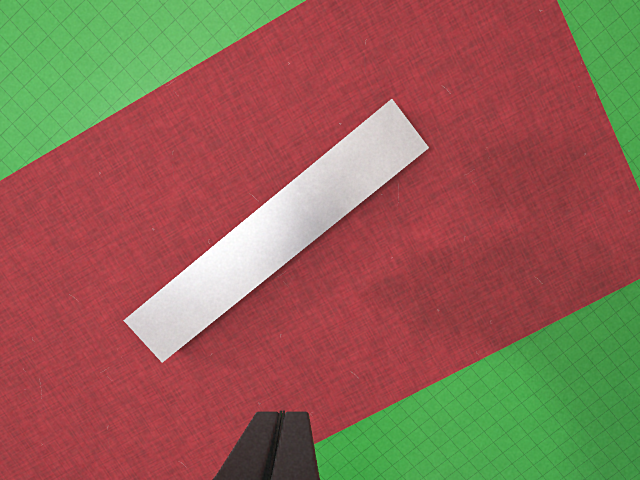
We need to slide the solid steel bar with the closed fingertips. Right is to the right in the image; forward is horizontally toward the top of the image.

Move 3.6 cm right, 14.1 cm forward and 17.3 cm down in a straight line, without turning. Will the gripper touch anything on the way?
No
